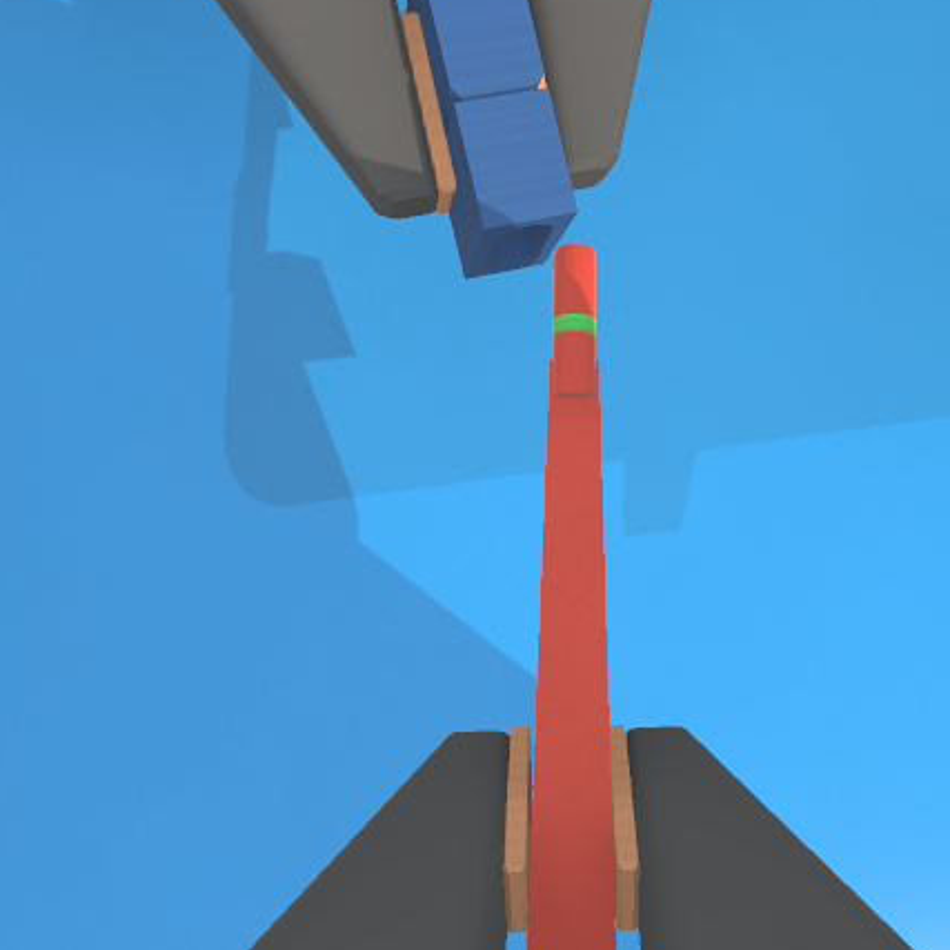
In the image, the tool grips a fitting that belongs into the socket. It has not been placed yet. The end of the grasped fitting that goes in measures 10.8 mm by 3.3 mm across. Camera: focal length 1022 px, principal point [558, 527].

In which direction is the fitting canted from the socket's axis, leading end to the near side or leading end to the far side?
Far side
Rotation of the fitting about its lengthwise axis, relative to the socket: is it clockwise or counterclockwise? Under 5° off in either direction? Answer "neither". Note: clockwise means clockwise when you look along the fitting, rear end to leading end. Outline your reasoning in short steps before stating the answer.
Across its leading end, its midline runs from [555, 270] to [593, 270]
Matched to the socket, that would run from [555, 269] to [593, 272]
So it's rolled about 10° counterclockwise
=> Counterclockwise
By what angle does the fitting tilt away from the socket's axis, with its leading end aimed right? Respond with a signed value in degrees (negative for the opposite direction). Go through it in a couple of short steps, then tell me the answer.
Leading end at [574, 270]
50 mm back along its center line: [570, 919]
If it were straight, that would be at [717, 866]
The difference has a component of 148.2 px left
At about 12.88 px/mm, that's 148.2 / 12.88 = 11.5 mm
Its rear end leans asin(11.5 / 50) = 13° that way, so its leading end points right
=> 13
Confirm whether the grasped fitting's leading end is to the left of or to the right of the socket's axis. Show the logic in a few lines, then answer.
Leading end at [574, 270], socket at [517, 248]
Gap along the axis ≈ 3.6 mm
Pushed straight in, it lands at [564, 227]
Its miss has a component of 50.7 px right
Scale that way ≈ 12.19 px/mm
Offset = 50.7 / 12.19 = 4.2 mm
=> Right
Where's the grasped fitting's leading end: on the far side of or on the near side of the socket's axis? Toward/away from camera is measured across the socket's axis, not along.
Near side
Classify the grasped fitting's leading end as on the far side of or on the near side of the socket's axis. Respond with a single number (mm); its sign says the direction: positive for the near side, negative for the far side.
2.9
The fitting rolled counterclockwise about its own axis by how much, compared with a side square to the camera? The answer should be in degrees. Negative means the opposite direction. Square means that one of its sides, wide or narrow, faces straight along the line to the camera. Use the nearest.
0
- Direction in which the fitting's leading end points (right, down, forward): [0.01, -0.99, 0.16]
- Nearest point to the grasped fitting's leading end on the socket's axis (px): [527, 290]
